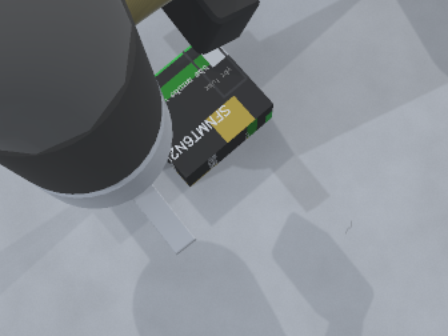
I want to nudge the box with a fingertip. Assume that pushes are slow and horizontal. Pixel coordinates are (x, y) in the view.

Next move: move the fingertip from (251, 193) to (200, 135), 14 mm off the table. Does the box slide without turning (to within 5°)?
No.
